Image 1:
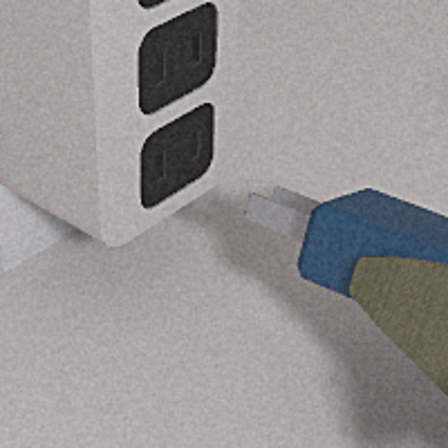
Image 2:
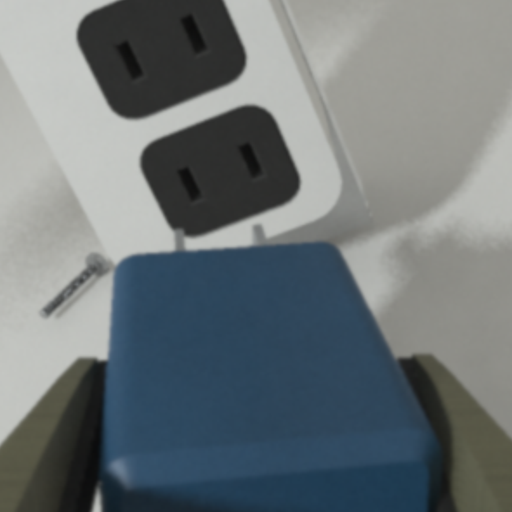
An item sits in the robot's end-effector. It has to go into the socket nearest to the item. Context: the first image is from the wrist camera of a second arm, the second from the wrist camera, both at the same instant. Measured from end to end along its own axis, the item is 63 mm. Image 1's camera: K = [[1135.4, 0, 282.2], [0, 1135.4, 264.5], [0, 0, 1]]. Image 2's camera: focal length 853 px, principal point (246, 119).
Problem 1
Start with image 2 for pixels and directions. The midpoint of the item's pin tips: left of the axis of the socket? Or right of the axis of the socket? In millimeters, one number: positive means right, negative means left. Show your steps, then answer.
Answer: Leading end at (218, 243), socket at (220, 173)
Gap along the axis ≈ 26.0 mm
Pushed straight in, it lands at (222, 179)
Its miss has a component of 2.7 px right
Scale that way ≈ 5.24 px/mm
Offset = 2.7 / 5.24 = 0.5 mm
Answer: 0.5
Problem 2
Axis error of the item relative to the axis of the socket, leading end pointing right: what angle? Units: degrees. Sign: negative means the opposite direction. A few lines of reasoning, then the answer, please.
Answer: Leading end at (218, 243)
50 mm back along its center line: (258, 444)
If it were straight, that would be at (202, 464)
The difference has a component of 54.2 px right
At about 9.34 px/mm, that's 54.2 / 9.34 = 5.8 mm
Its tail end leans asin(5.8 / 50) = 7° that way, so its leading end points left
Answer: -7
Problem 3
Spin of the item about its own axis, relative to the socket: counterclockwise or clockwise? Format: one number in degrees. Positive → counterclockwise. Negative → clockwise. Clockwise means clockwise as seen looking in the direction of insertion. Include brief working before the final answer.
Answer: Across its leading end, its midline runs from (174, 246) to (261, 240)
Matched to the socket, that would run from (178, 261) to (258, 226)
So it's rolled about 22° clockwise
Answer: -22
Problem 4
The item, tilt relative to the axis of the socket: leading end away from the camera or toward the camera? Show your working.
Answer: If it were straight, the item would be seen about 28° from end-on
It's seen about 26° from end-on
Its tail end leans 28 - 26 = 2° toward the camera, so its leading end points away from the camera
Answer: Away
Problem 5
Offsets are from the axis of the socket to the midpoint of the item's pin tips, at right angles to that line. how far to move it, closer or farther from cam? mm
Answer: closer, 1.2 mm
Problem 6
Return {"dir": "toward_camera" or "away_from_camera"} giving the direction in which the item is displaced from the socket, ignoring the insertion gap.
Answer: {"dir": "away_from_camera"}
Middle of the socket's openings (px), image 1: (178, 156)
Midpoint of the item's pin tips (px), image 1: (260, 201)
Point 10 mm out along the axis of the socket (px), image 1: (209, 171)
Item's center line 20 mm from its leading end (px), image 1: (334, 230)
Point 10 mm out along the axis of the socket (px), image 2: (218, 195)
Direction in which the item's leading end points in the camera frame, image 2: [-0.12, -0.29, 0.95]
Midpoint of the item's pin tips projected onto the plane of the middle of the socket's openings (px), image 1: (178, 160)
